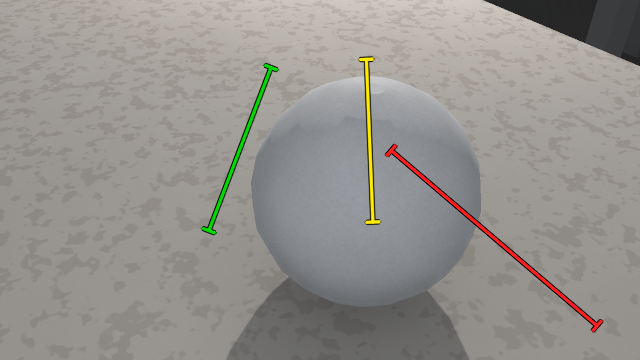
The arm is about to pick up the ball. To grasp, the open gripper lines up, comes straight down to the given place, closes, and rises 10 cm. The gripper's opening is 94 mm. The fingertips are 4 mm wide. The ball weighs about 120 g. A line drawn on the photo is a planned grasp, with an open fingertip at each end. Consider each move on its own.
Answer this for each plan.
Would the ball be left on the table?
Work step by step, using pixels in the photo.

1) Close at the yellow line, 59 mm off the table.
Open fingertips: [372, 222] and [366, 59]
Way in: clear.
The fingers overlap it by 13 mm from their tips.
They meet a corner or a slope.
That's too steep for friction to hold.
Answer: Yes.

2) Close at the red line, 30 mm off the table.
Open fingertips: [391, 150] and [597, 325]
Way in: a finger hits the ball at [390, 111].
Answer: Yes.
